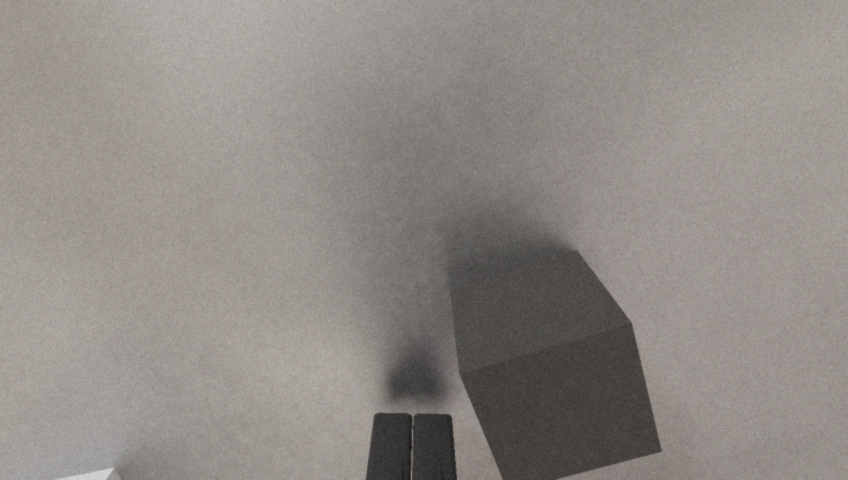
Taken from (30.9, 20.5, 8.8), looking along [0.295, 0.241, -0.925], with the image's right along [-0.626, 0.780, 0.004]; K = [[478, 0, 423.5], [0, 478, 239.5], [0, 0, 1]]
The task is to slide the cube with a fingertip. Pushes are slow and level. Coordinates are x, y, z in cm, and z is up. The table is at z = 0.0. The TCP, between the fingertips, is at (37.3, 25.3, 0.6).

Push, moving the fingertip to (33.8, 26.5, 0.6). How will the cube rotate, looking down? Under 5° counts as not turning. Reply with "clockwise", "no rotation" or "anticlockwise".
anticlockwise

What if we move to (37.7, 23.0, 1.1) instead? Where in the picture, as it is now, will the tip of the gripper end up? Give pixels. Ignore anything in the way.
(310, 406)
